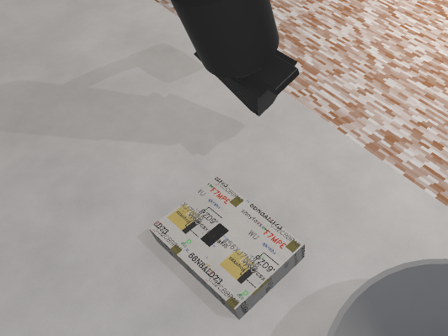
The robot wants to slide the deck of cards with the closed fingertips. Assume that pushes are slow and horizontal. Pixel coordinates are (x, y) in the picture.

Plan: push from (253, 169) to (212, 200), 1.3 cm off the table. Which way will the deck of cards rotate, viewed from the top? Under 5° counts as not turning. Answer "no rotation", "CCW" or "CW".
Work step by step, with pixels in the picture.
In the picture, it goes mostly left.
The center of mass is at (227, 242).
The push's line passes above the center of mass.
Pushing left, above the center of mass, turns it counterclockwise.
Answer: CCW
